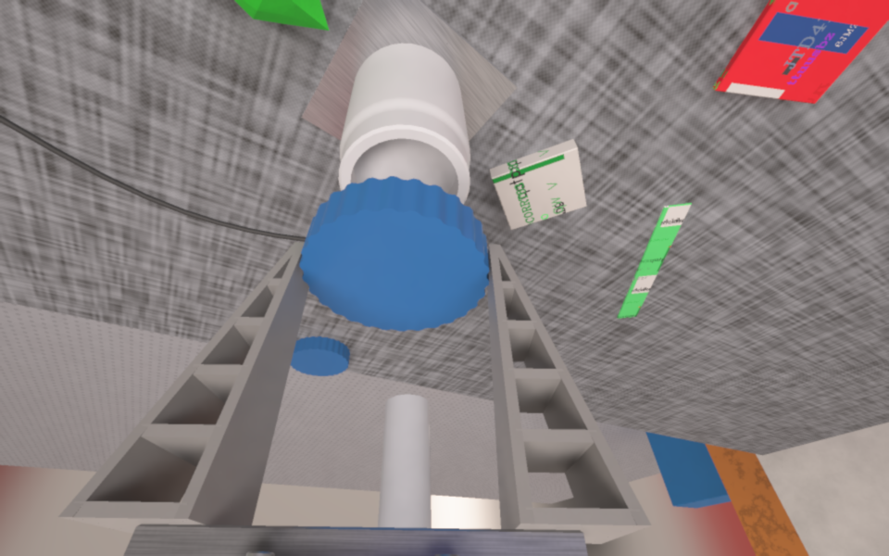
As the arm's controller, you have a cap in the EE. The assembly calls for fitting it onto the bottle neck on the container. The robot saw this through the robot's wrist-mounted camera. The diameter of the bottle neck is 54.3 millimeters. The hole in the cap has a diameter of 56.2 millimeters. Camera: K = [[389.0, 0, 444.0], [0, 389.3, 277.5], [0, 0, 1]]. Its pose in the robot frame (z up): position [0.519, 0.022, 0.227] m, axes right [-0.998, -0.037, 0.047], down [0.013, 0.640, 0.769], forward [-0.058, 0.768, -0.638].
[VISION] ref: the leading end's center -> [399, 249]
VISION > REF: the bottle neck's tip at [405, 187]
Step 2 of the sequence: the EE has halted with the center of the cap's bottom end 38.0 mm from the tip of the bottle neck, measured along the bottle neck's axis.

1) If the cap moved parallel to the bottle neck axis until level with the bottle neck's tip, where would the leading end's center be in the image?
[402, 182]
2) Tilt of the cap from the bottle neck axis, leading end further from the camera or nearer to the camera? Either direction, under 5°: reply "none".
none
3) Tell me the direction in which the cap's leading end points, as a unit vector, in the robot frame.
[-0.06, 0.01, -1.00]
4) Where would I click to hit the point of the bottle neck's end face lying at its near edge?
[407, 129]
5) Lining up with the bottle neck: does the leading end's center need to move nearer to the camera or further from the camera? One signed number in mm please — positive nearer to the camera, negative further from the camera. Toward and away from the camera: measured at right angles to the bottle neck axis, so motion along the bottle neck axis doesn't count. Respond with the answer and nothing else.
-2
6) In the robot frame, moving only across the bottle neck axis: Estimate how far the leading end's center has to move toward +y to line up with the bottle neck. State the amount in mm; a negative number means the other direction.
2
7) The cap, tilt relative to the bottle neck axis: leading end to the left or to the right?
Right
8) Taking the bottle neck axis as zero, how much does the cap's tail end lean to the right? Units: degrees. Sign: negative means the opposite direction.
-3.2
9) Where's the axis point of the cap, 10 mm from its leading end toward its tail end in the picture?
[397, 271]
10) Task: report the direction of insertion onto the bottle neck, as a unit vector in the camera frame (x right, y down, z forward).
[-0.05, -0.77, 0.64]
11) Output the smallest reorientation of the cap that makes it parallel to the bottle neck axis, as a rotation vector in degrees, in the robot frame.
[0, -3, 0]
